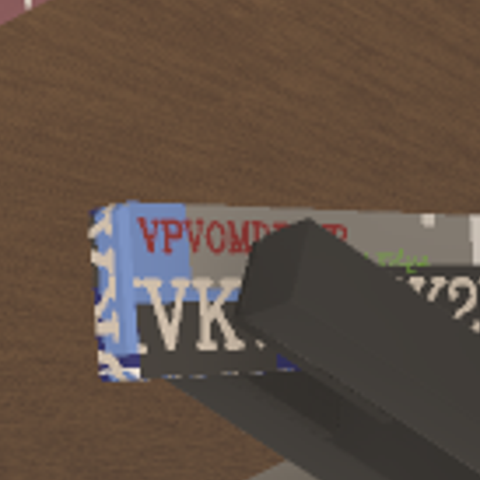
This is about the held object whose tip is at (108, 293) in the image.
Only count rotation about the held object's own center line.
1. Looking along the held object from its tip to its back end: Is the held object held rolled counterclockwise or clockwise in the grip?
Clockwise
